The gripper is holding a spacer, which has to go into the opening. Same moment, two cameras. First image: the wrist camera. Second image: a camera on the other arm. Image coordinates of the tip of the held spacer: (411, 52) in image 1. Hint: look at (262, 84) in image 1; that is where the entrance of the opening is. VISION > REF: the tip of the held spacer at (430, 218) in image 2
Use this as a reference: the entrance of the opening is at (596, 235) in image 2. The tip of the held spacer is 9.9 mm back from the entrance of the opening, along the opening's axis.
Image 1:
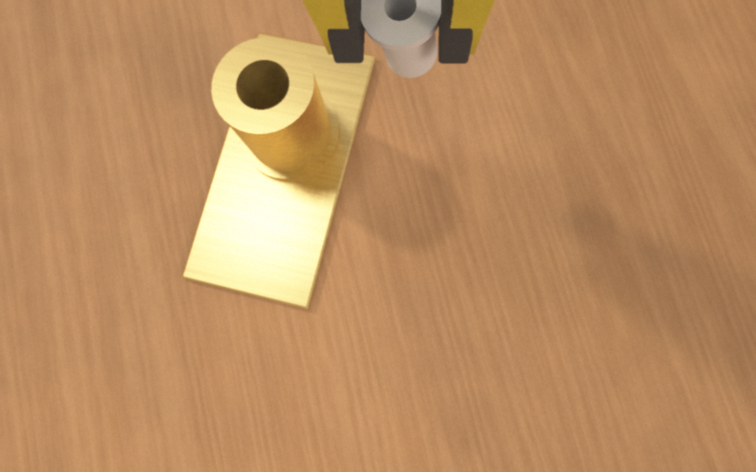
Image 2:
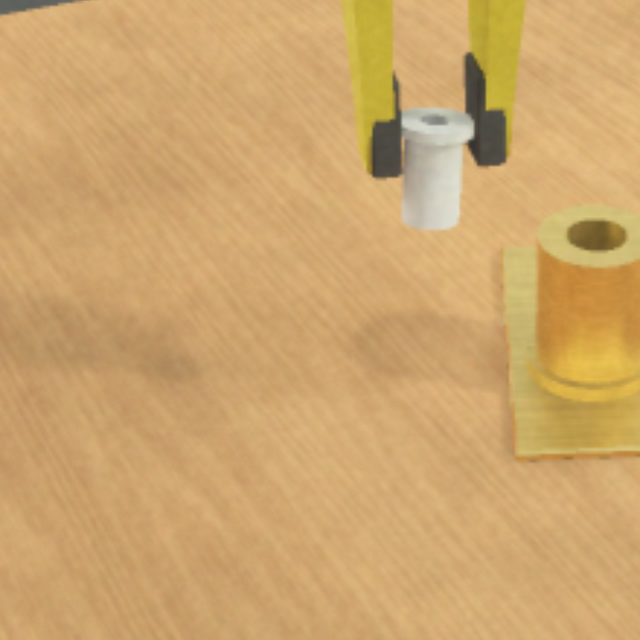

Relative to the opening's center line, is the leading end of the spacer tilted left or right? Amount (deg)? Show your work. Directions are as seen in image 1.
Leading end at (411, 52)
10 mm back along its center line: (406, 30)
If it were straight, that would be at (411, 25)
The difference has a component of 6.6 px left
At about 5.33 px/mm, that's 6.6 / 5.33 = 1.2 mm
Its upper end leans asin(1.2 / 10) = 7° that way, so its leading end points right
=> Right, 7°
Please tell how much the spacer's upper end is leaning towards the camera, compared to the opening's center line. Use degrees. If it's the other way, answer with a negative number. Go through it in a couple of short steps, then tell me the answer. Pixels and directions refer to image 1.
Leading end at (411, 52)
10 mm back along its center line: (406, 30)
If it were straight, that would be at (411, 25)
The difference has a component of 3.6 px closer to the camera
At about 4.85 px/mm, that's 3.6 / 4.85 = 0.7 mm
Its upper end leans asin(0.7 / 10) = 4° that way, so its leading end points farther from the camera
=> 4
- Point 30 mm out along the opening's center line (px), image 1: (216, 4)
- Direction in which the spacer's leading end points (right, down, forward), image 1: [0.16, 0.08, 0.98]
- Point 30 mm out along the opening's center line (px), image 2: (602, 98)
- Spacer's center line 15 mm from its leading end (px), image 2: (434, 143)
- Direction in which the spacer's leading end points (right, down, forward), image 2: [-0.11, 0.91, 0.40]
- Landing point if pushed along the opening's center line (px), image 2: (431, 263)
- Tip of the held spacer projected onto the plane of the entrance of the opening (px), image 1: (411, 75)
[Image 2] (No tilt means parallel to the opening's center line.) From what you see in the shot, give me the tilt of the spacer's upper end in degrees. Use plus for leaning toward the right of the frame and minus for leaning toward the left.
4°
